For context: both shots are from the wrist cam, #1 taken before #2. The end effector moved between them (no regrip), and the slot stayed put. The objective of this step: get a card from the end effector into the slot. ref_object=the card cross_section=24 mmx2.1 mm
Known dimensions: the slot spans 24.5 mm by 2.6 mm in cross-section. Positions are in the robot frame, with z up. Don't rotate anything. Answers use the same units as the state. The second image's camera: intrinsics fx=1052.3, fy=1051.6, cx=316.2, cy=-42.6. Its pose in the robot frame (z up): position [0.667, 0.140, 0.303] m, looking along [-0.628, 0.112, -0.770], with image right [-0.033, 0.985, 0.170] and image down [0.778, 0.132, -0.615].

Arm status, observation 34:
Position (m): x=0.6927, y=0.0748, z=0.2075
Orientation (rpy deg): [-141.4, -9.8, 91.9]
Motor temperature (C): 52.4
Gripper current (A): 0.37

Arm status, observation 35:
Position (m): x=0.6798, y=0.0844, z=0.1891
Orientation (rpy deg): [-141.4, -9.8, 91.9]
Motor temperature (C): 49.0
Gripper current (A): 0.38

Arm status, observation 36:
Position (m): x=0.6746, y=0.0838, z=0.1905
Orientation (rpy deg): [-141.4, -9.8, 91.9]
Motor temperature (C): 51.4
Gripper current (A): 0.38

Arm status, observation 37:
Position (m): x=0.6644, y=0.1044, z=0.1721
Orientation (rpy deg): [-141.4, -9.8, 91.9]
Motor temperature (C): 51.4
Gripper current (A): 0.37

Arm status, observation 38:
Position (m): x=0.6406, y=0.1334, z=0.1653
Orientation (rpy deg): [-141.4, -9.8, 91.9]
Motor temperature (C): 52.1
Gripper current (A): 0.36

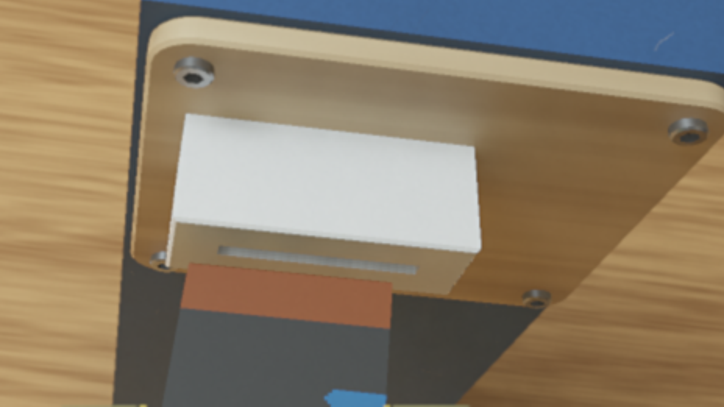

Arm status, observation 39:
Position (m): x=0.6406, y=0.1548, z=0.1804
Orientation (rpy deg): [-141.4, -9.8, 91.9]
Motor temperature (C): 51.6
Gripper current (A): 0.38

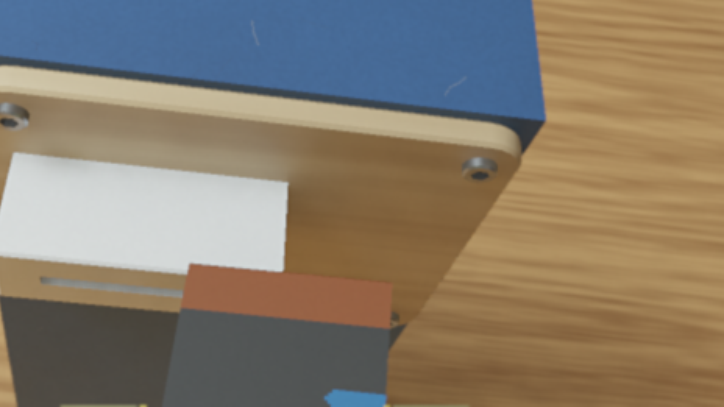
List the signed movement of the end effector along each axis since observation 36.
x=-0.0340, y=0.0710, z=-0.0101
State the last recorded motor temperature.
51.6 C
